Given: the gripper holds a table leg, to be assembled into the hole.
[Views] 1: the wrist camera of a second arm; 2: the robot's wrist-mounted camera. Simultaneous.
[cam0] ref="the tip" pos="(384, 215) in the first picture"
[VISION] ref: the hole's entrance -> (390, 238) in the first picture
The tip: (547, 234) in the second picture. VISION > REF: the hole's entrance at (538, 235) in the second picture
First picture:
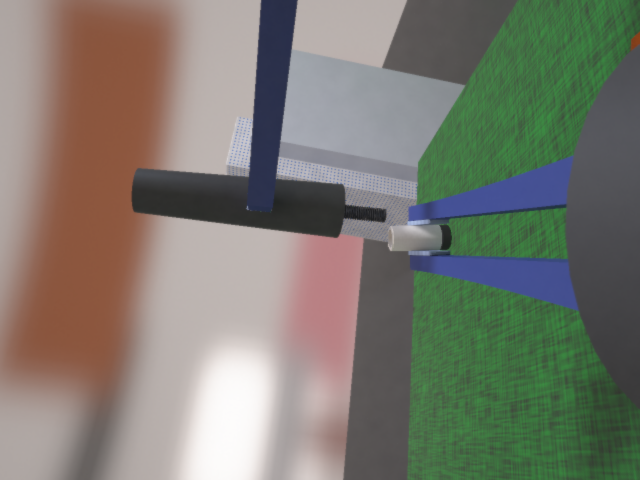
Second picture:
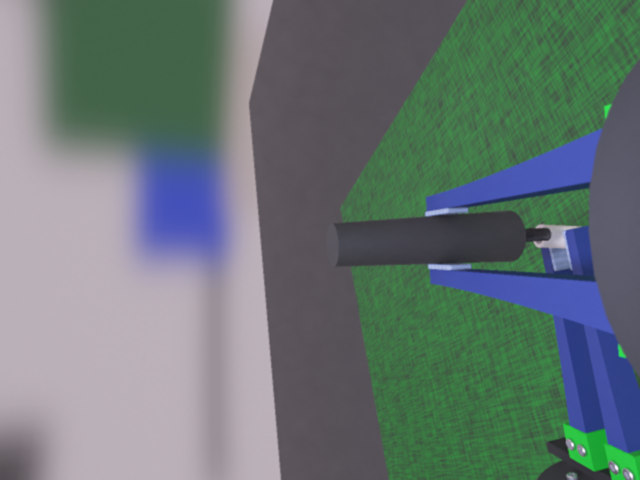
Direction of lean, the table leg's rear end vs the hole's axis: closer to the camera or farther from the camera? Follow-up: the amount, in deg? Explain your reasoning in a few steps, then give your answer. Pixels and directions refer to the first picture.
If it were straight, the table leg would be seen about 79° from end-on
It's seen about 74° from end-on
Its rear end leans 79 - 74 = 5° closer to the camera, so its tip points farther from the camera
Final answer: closer, 5°

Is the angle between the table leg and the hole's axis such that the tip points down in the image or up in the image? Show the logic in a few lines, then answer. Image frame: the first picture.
Tip at (384, 215)
50 mm back along its center line: (261, 203)
If it were straight, that would be at (260, 218)
The difference has a component of 14.6 px up in the image
At about 2.53 px/mm, that's 14.6 / 2.53 = 5.8 mm
Its rear end leans asin(5.8 / 50) = 7° that way, so its tip points down in the image
Final answer: down

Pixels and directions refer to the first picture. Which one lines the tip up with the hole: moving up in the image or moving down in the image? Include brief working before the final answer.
Tip at (384, 215), hole at (390, 238)
Gap along the axis ≈ 2.1 mm
Pushed straight in, it lands at (389, 215)
Its miss has a component of 22.9 px up in the image
Scale that way ≈ 2.46 px/mm
Offset = 22.9 / 2.46 = 9.3 mm
Final answer: down

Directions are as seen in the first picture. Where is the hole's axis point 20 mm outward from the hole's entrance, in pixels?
(341, 239)

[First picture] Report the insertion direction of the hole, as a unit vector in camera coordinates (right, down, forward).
[1.00, -0.02, 0.06]

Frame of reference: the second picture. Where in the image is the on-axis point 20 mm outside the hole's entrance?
(497, 234)

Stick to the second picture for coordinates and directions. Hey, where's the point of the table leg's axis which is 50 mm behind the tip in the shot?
(442, 239)

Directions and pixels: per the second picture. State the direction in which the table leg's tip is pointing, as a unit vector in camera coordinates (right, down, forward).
[0.97, -0.05, 0.25]

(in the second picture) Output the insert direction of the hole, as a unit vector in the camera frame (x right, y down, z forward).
[0.99, 0.04, 0.13]

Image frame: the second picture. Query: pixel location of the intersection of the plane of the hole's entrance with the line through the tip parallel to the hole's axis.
(551, 234)
